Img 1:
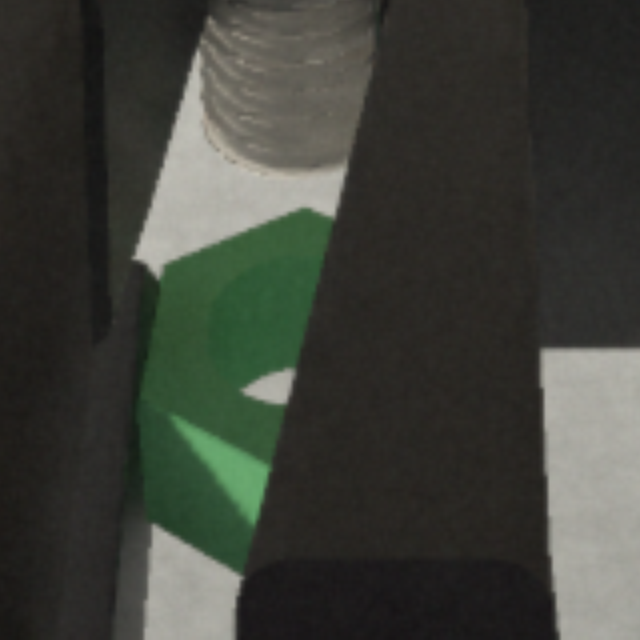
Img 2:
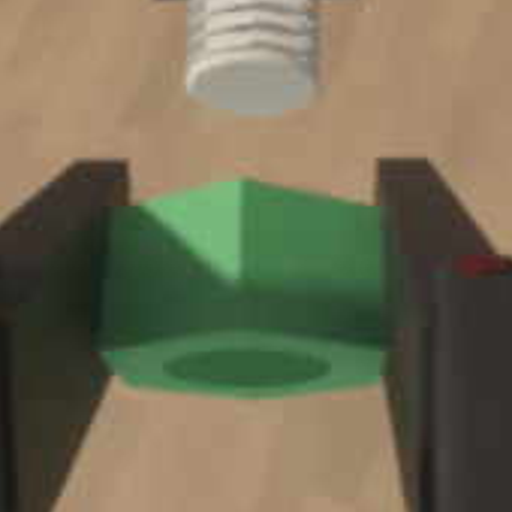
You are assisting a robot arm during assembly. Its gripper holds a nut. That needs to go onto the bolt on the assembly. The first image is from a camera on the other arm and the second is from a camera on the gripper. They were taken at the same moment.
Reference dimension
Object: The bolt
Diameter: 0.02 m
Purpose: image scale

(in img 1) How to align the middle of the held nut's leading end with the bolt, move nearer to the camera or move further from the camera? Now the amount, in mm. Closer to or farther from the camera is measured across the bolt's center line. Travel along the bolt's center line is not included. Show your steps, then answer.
Img 1: leading end at [298, 325], bolt at [295, 118]
Img 2: leading end at [249, 233], bolt at [253, 90]
Let g be the gap along the axis, d the offset away from img 1's camera, and s the offset to the right in img 1
s ≈ 0.0 mm
In img 1 it looks 21.3 mm out along the axis: 0.77 g - 0.64 d = 21.3
In img 2 it looks 18.2 mm out along the axis: 0.9 g + 0.44 d = 18.2
Solving: g = 23.0 mm, d = -5.6 mm
Answer: 5.6 mm further

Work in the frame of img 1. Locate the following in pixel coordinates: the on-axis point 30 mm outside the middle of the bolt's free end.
[298, 330]

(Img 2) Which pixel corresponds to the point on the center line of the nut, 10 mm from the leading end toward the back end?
[248, 311]

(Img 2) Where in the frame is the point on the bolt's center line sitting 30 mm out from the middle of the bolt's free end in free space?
[248, 299]

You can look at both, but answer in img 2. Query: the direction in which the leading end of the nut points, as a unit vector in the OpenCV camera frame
[0.00, -0.88, 0.48]

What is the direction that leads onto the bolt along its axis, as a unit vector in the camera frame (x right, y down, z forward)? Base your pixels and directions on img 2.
[0.01, -0.89, 0.45]

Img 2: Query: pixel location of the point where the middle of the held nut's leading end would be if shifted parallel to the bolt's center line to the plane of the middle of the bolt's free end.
[253, 72]

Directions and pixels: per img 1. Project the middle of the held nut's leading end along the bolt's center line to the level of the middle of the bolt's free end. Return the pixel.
[295, 155]
